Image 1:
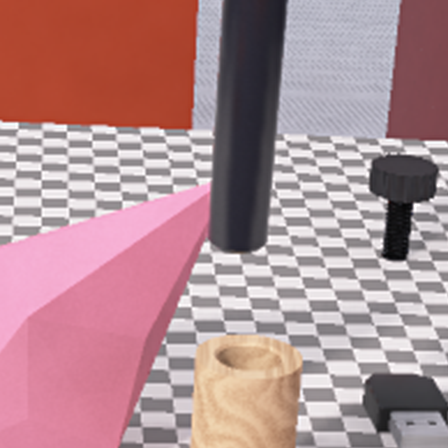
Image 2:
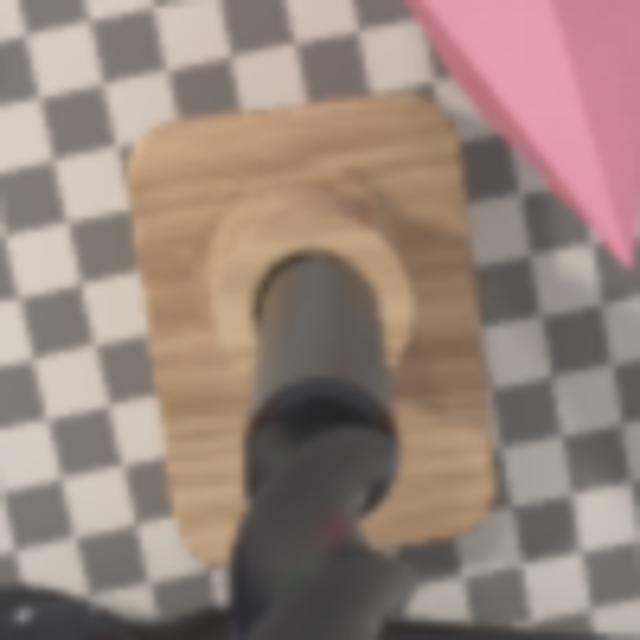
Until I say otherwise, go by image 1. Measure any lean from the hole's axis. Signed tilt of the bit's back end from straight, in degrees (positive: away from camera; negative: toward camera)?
-4°

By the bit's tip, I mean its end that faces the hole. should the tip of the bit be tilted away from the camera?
no

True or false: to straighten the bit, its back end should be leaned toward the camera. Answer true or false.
false

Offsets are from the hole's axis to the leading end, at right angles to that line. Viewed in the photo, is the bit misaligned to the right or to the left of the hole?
Left

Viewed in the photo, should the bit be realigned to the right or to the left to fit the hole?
Right

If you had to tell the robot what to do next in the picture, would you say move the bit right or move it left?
I'd say move it right.
